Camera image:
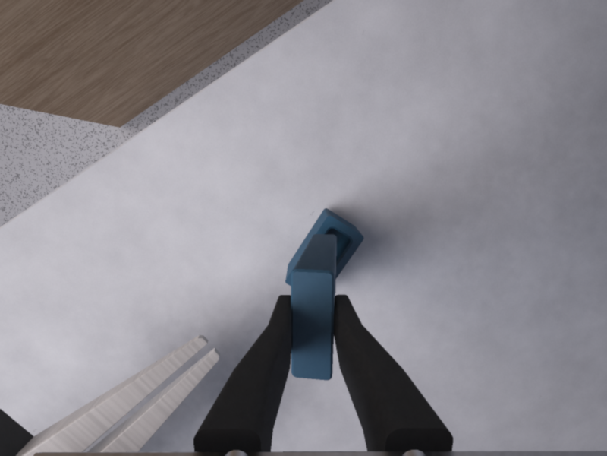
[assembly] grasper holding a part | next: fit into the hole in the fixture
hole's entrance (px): [323, 260]
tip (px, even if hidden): [323, 266]
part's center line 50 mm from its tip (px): [318, 292]
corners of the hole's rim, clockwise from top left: [331, 227], [352, 240], [316, 291], [296, 279]
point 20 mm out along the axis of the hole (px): [325, 270]
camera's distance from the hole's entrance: 20.9 cm
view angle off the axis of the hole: 20.3 deg
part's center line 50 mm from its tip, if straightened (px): [330, 300]
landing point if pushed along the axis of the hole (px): [323, 261]
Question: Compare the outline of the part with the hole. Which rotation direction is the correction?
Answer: Clockwise
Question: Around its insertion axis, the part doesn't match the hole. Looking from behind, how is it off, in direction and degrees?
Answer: Counter-clockwise by 32.2°
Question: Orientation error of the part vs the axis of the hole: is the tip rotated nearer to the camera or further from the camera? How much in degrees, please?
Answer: further, 6.4 deg
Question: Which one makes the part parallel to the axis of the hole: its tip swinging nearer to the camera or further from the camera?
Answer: nearer
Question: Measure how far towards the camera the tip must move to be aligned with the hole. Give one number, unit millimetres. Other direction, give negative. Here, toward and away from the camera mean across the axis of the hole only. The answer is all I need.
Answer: +1.1
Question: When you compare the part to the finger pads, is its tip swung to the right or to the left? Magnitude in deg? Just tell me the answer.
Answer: right, 7.3 deg
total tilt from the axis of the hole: 8.9 deg
